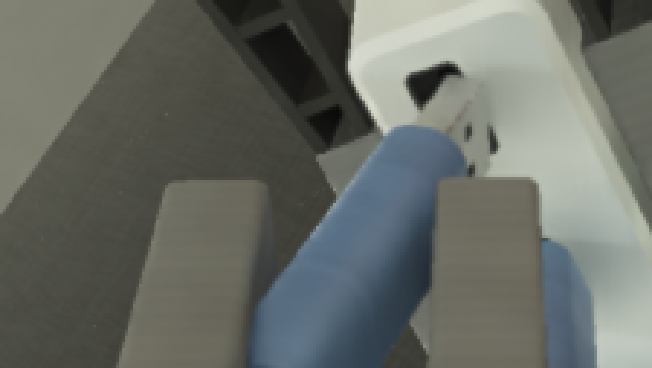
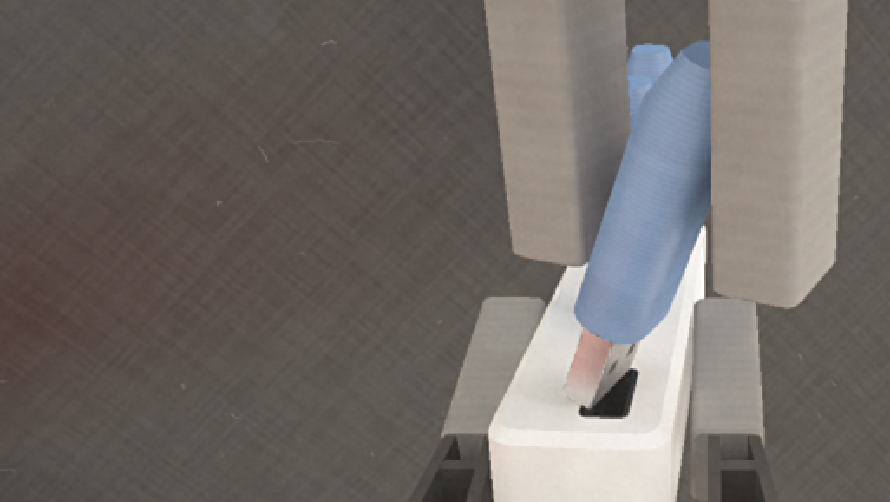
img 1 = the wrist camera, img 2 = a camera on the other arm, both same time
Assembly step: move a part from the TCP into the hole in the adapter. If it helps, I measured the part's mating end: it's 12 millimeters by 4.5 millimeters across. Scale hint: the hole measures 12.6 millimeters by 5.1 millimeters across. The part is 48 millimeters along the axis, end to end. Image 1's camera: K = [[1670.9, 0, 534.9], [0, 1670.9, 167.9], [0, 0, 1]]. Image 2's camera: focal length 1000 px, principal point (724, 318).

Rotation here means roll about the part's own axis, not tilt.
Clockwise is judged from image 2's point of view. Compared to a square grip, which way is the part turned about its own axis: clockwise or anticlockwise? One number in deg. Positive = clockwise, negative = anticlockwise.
-3
